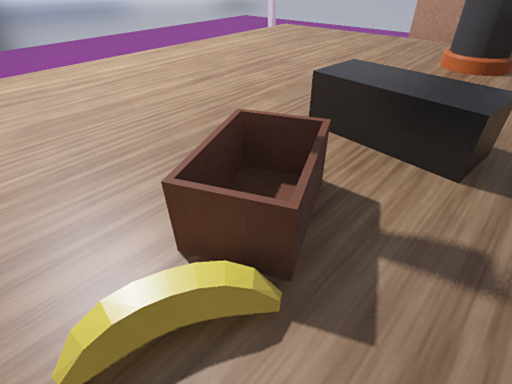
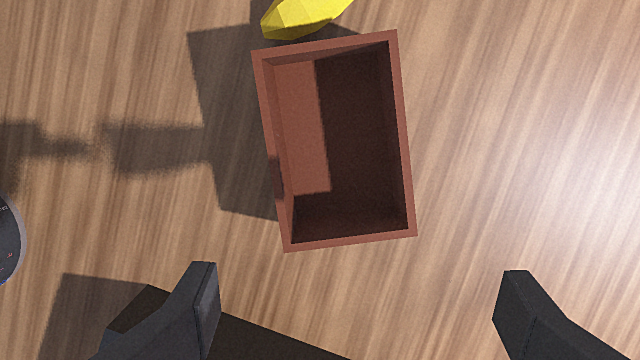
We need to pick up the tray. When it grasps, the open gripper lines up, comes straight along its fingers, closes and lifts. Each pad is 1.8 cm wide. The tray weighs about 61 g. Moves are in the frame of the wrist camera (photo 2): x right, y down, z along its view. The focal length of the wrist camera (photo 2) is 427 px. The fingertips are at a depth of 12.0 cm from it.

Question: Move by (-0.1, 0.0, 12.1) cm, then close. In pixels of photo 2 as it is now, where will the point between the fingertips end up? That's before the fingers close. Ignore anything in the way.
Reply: (337, 235)

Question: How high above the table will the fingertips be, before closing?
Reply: 0.4 cm

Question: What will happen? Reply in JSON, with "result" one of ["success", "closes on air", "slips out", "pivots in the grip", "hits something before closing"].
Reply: {"result": "slips out"}

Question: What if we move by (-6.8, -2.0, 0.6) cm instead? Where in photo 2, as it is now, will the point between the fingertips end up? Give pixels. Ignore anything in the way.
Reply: (125, 218)

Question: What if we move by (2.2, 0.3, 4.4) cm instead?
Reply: (404, 270)

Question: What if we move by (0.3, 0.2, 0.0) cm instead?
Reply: (367, 300)

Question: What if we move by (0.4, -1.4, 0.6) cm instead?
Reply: (370, 239)
